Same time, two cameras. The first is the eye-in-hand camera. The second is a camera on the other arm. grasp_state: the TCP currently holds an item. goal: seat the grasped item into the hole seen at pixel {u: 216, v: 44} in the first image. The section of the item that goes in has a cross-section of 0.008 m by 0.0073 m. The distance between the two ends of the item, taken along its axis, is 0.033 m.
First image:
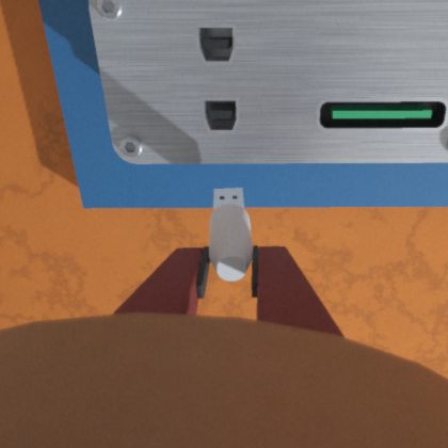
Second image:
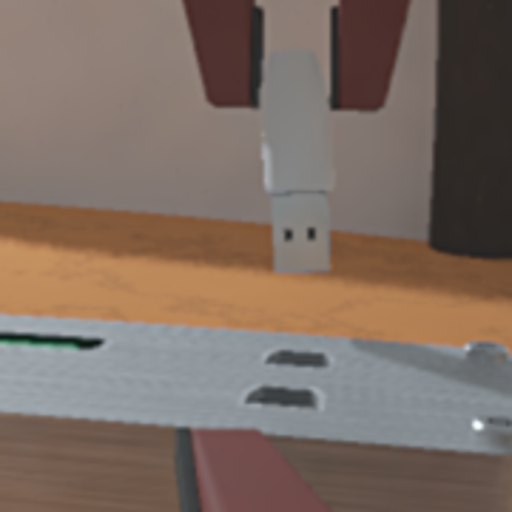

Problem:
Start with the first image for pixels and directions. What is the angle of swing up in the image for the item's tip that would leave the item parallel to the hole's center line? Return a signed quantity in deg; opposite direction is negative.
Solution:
-7
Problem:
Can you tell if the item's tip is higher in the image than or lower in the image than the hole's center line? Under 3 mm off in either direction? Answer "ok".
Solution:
Lower
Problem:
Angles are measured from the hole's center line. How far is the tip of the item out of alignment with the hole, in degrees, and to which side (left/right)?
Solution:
6 degrees, left
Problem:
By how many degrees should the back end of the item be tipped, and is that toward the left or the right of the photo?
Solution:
6°, toward the left.
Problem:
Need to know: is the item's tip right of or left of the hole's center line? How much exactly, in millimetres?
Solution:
1.9 mm right
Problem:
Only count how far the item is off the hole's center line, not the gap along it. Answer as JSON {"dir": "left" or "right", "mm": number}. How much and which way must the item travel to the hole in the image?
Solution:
{"dir": "left", "mm": 1.9}
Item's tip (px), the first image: [228, 199]
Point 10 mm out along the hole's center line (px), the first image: [211, 48]
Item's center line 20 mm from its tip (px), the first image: [230, 237]
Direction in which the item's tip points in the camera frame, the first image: [-0.11, -0.57, 0.81]
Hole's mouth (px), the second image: [283, 396]
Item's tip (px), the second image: [304, 270]
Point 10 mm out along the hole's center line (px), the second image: [287, 317]
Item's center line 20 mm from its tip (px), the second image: [297, 139]
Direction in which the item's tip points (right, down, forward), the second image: [0.06, 0.98, 0.21]
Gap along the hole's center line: 7.9 mm
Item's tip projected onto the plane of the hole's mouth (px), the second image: [301, 321]
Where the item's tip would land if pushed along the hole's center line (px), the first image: [231, 189]
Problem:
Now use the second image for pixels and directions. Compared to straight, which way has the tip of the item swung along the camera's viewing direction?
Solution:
Toward the camera
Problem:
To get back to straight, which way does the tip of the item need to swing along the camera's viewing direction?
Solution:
Away from the camera
